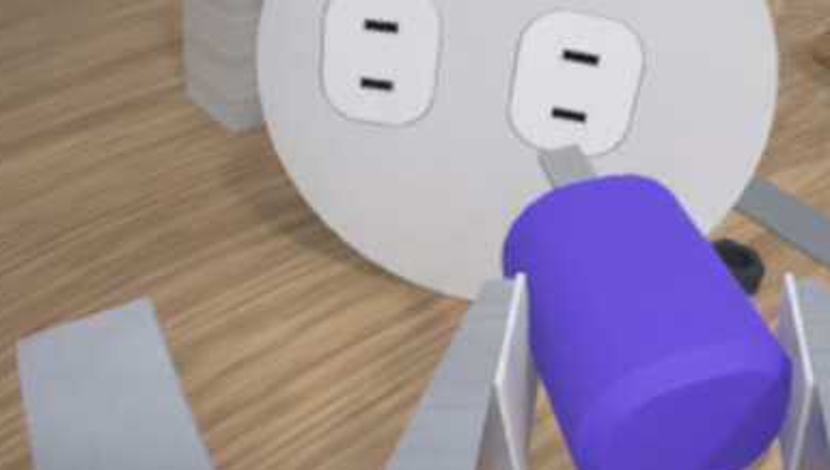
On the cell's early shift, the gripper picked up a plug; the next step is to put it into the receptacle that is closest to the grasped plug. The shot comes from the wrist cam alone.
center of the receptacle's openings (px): [574, 86]
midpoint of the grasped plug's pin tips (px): [559, 186]
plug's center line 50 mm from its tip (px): [685, 421]
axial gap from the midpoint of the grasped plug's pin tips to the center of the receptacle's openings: 3.91 cm
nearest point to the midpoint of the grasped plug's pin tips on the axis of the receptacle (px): [554, 179]
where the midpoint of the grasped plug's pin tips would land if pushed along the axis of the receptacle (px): [579, 92]

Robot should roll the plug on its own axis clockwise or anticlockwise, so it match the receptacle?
clockwise

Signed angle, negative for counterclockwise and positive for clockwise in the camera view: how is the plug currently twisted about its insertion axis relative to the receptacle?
-13°

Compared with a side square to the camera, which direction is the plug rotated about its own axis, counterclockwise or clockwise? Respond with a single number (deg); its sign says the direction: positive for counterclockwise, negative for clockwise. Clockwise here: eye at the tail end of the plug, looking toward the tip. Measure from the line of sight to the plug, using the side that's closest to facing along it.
-20

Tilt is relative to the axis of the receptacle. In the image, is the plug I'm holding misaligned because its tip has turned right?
No

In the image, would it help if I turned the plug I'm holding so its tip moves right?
Yes

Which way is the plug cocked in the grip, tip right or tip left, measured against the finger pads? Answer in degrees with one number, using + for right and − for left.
-21
